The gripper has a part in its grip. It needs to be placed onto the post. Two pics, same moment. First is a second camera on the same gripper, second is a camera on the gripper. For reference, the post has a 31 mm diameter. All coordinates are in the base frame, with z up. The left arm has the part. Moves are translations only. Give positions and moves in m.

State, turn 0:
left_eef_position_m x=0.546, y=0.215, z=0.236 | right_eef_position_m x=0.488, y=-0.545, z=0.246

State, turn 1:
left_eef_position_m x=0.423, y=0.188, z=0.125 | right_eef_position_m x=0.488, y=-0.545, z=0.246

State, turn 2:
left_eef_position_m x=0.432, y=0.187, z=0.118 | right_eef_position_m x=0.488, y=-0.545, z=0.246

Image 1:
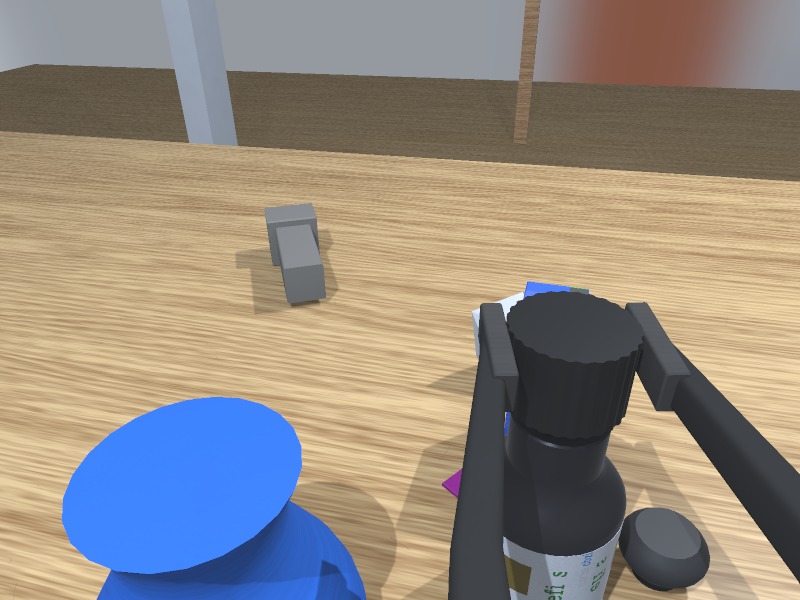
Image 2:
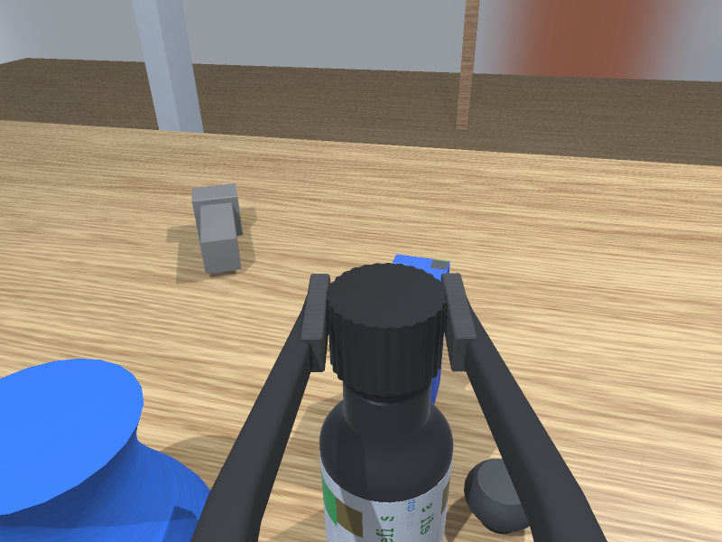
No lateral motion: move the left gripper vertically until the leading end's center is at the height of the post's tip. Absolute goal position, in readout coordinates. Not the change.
x=0.432, y=0.187, z=0.111

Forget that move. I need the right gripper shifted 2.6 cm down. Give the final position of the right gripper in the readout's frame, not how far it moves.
x=0.488, y=-0.545, z=0.220

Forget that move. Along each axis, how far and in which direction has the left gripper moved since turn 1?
x=0.009, y=-0.001, z=-0.007
